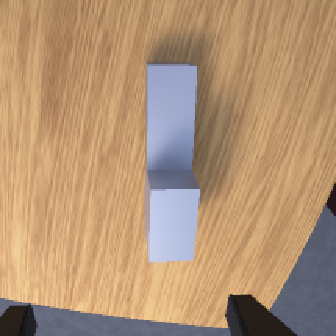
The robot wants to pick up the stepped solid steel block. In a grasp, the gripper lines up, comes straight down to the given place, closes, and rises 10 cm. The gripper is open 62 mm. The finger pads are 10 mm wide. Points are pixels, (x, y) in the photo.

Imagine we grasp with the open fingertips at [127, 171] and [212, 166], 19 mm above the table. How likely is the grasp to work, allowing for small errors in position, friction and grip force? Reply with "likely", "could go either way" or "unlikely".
likely
